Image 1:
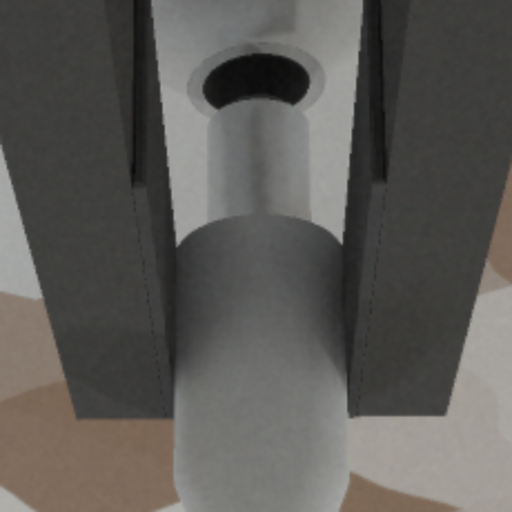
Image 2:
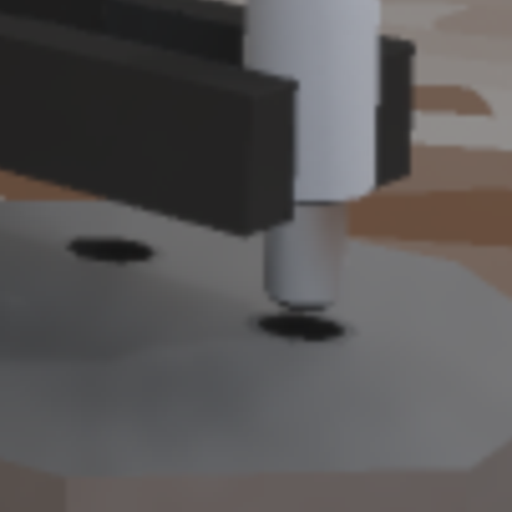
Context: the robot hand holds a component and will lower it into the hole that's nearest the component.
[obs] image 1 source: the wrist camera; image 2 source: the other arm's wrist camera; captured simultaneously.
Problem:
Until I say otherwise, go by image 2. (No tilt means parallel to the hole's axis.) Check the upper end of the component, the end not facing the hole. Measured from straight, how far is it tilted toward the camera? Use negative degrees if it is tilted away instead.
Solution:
3°
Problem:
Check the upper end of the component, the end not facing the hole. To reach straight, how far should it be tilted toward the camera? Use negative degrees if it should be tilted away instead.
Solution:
-3°
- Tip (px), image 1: [258, 115]
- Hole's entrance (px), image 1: [256, 85]
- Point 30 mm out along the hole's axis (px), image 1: [281, 394]
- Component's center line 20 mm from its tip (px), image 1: [260, 320]
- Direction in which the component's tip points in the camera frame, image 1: [0.00, -0.97, 0.26]
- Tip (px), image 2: [303, 302]
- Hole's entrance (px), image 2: [301, 327]
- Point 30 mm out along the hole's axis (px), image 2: [317, 64]
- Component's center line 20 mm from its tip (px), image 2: [308, 129]
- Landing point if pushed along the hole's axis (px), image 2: [301, 327]
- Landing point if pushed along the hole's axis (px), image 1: [256, 86]
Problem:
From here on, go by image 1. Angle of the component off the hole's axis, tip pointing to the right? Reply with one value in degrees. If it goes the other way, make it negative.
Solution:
4
